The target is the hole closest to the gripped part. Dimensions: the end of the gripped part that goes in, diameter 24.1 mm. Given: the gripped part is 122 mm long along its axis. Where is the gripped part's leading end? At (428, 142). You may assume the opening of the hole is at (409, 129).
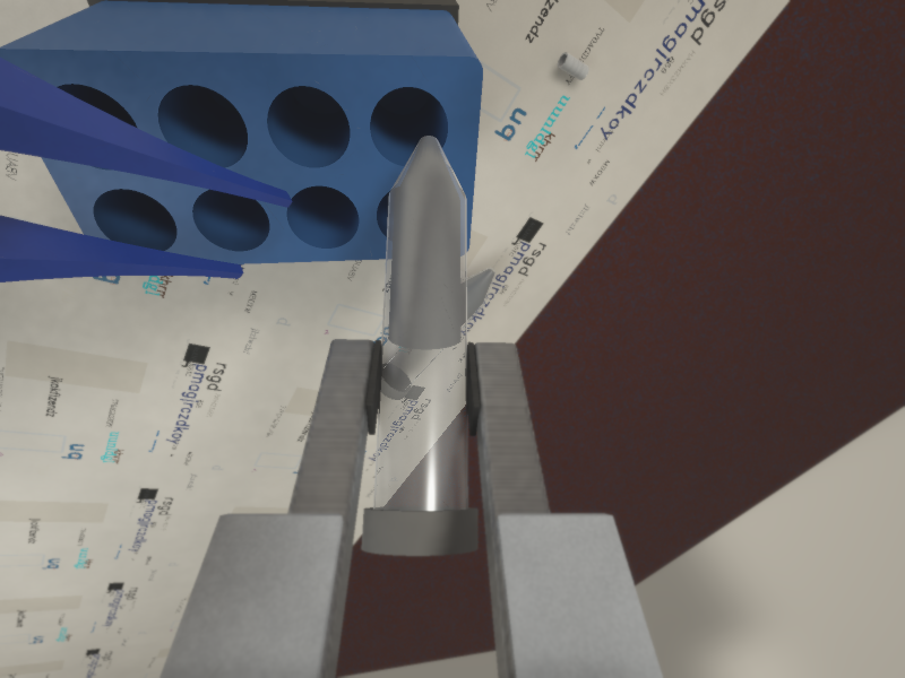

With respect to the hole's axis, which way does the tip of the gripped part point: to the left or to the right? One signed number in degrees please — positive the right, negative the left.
10

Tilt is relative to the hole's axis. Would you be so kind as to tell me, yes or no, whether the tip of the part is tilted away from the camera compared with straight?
No

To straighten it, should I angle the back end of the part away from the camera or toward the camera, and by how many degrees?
Toward the camera, 28 degrees

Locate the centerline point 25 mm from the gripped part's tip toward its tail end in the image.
(427, 209)

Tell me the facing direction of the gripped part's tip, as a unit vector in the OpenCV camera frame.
[0.00, -0.96, 0.30]

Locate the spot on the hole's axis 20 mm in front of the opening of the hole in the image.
(413, 152)

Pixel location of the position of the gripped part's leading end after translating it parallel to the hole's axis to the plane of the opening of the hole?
(425, 127)

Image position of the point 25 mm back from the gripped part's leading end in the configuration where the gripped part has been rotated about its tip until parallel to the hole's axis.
(436, 176)
